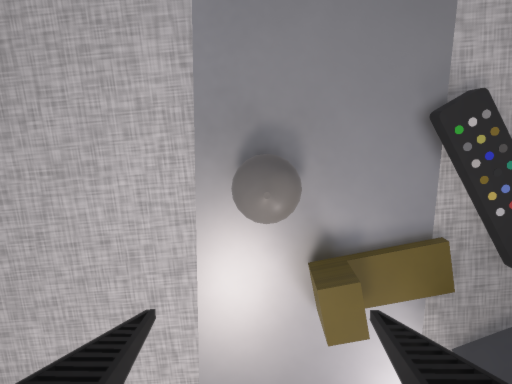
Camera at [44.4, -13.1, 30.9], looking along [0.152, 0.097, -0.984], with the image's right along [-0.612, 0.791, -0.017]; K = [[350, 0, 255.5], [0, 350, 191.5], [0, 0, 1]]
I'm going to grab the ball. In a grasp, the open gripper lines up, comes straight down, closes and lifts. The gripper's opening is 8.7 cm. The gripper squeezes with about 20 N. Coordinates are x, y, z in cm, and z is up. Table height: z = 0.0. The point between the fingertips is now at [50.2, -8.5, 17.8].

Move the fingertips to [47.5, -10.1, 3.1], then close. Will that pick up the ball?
Yes.
